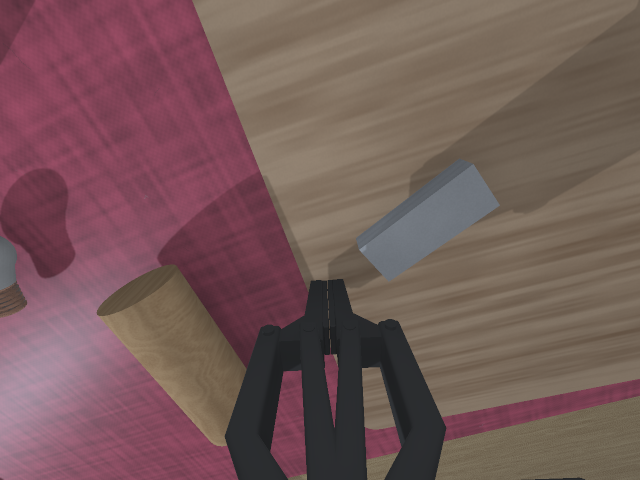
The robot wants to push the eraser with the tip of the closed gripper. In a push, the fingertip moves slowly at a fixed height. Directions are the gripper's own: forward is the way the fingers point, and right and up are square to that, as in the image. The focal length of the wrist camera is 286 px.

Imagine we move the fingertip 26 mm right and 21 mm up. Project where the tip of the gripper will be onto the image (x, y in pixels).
(381, 252)

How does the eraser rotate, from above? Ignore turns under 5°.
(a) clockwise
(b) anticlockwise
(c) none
c

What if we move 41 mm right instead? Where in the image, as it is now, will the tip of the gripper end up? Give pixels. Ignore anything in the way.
(409, 288)
